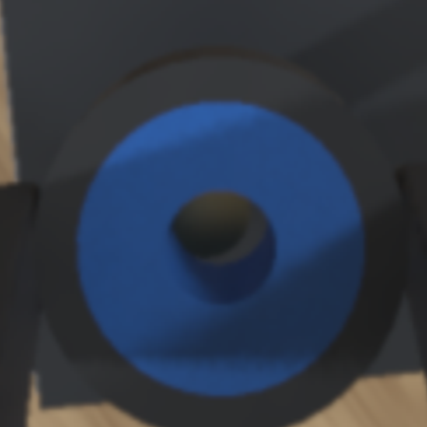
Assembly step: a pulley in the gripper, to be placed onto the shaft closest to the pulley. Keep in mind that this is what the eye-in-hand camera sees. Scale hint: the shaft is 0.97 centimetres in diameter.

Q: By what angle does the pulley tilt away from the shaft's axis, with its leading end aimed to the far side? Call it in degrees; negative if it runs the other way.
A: 3

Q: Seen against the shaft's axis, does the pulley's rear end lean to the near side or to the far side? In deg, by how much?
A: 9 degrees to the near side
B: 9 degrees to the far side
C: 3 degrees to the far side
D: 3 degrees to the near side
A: D

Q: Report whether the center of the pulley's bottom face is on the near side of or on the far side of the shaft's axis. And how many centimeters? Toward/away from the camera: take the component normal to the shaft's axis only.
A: 0.1 cm to the near side

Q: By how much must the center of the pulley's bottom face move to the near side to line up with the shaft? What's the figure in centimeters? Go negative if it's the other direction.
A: -0.1
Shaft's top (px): (204, 212)
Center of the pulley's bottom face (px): (218, 212)
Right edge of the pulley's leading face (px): (385, 211)
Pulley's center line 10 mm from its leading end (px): (220, 242)
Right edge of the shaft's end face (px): (250, 211)
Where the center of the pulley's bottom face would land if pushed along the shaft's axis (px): (218, 206)
